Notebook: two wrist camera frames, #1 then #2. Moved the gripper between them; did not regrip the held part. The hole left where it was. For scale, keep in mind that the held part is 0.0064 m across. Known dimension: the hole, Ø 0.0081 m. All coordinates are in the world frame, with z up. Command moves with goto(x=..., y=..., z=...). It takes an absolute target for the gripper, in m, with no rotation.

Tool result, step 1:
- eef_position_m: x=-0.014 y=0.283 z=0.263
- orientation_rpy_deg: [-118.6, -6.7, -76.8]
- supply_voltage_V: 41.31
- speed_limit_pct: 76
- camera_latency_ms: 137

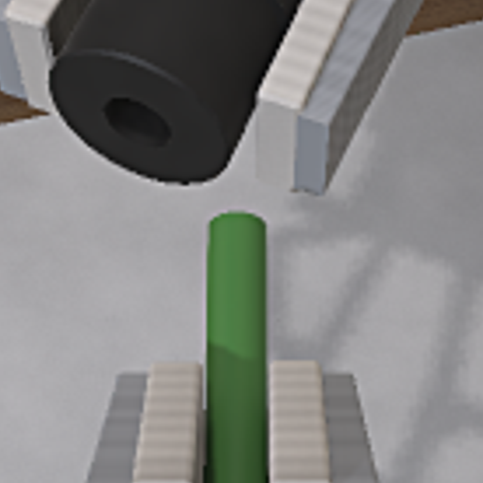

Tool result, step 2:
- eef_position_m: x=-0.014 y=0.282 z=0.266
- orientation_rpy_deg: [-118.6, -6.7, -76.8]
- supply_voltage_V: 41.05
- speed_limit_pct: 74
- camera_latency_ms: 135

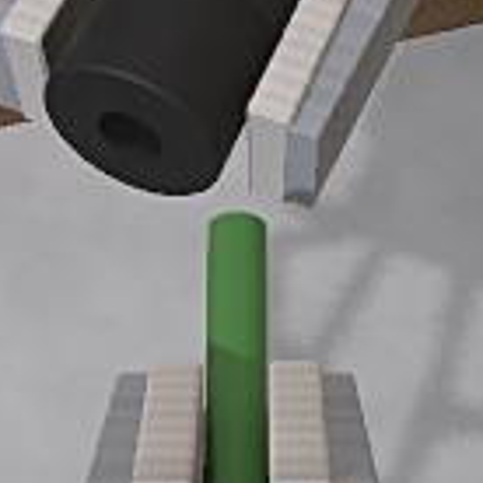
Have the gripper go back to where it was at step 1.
goto(x=-0.014, y=0.283, z=0.263)
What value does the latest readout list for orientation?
[-118.6, -6.7, -76.8]
